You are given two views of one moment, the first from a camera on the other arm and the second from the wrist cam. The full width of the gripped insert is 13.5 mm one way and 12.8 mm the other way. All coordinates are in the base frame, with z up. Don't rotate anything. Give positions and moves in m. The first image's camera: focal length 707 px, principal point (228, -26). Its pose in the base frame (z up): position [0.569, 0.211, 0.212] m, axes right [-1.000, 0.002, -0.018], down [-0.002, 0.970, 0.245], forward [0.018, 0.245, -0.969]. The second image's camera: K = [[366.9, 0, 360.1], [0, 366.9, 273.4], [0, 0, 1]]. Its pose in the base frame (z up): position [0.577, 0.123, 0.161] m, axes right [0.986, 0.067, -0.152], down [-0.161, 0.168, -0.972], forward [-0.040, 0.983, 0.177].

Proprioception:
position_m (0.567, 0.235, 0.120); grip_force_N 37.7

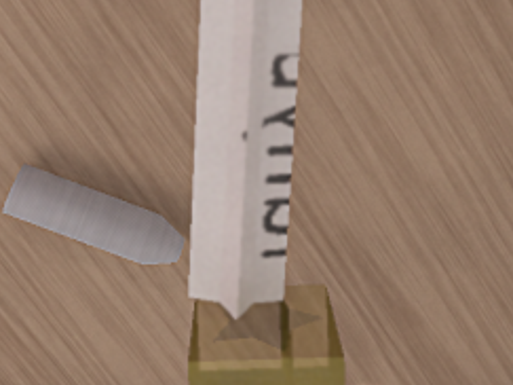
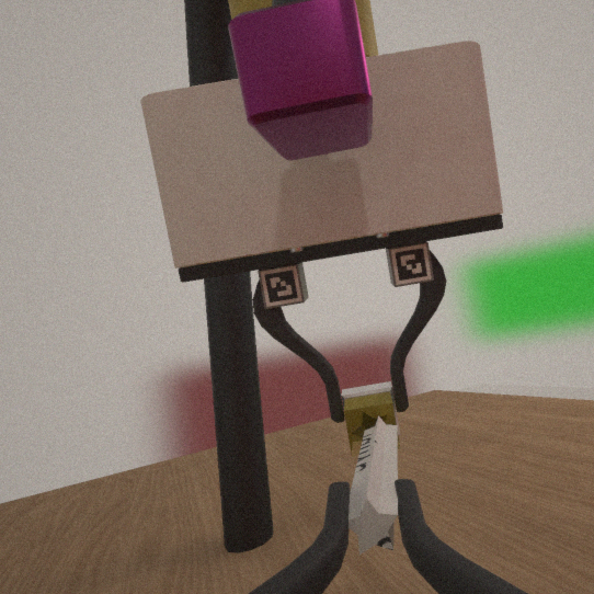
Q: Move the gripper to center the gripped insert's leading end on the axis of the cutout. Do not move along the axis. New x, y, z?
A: (0.563, 0.235, 0.120)
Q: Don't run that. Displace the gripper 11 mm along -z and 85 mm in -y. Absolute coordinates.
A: (0.567, 0.150, 0.109)
